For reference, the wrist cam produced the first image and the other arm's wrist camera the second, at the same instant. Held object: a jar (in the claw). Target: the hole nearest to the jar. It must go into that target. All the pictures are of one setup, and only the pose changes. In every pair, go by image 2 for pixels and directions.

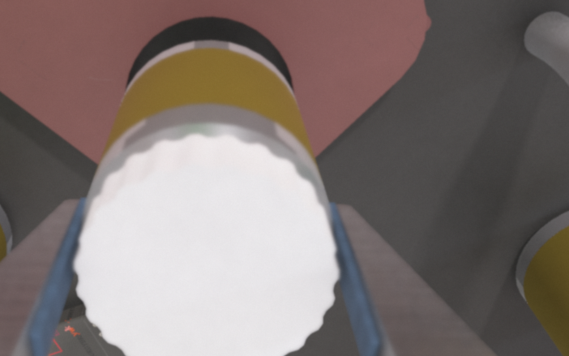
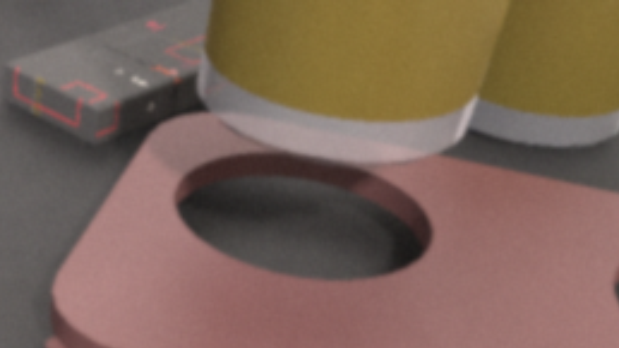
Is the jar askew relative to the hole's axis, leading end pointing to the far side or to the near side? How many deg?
0°
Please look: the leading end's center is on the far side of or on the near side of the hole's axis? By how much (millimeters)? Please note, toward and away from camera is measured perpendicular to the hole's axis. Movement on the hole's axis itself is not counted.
0.0 mm
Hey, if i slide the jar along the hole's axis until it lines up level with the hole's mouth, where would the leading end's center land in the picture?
(302, 211)

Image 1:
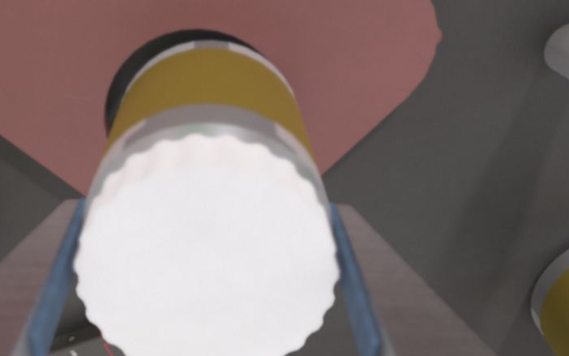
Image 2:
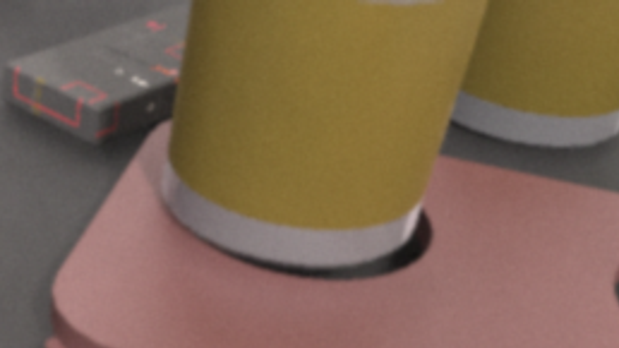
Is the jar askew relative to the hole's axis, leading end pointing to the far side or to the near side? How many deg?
0°
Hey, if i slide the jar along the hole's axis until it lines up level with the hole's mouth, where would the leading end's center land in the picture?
(284, 210)

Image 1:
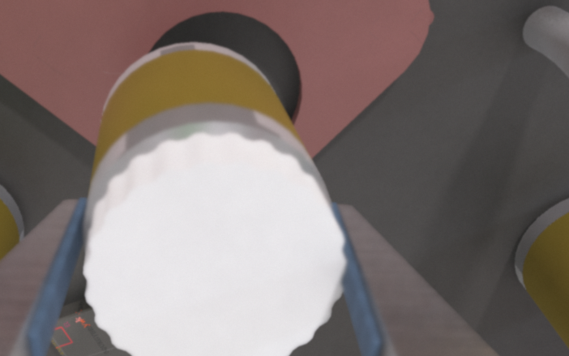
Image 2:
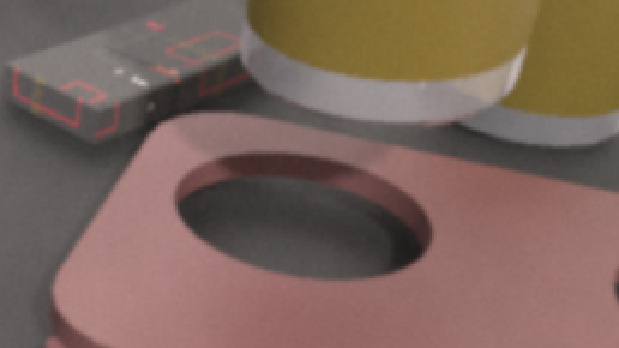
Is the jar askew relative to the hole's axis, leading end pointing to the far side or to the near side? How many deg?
3° to the far side
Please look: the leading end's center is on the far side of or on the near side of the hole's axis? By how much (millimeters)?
5.5 mm to the far side
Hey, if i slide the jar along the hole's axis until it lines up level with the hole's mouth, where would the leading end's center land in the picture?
(336, 205)

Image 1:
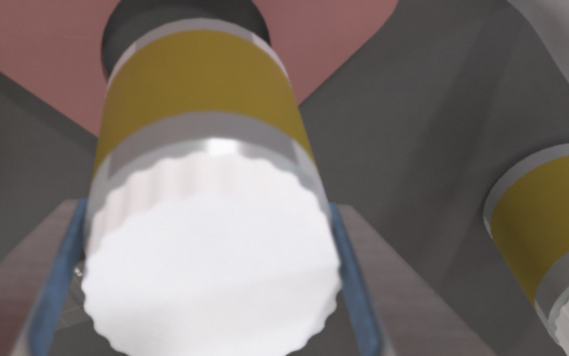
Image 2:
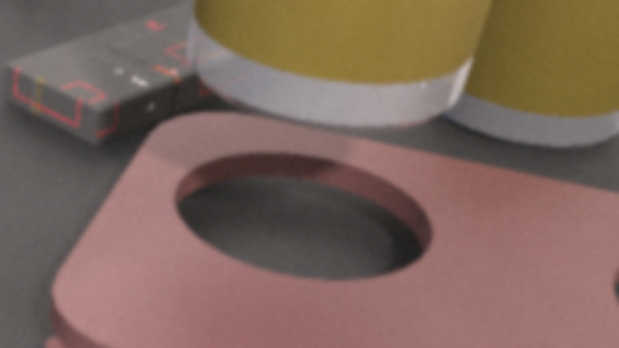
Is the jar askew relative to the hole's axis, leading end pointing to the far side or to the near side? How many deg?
0°
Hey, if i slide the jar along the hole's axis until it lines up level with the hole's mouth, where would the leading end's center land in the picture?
(287, 210)

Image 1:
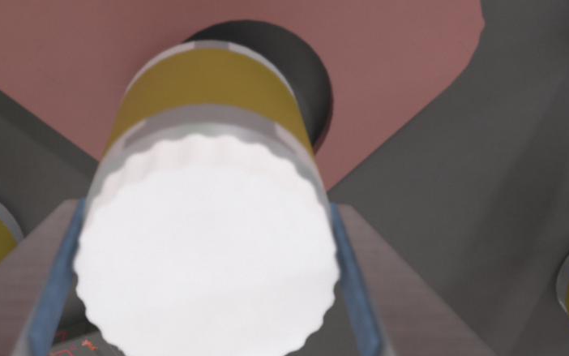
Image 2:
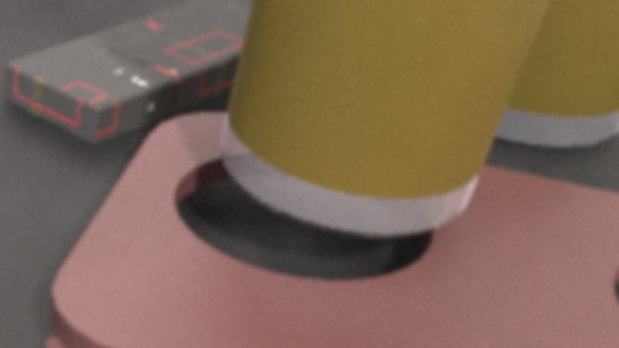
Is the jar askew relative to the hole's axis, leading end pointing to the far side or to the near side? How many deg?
2° to the far side
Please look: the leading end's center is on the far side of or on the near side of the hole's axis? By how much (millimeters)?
7.7 mm to the far side
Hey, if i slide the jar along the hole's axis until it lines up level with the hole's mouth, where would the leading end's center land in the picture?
(334, 199)
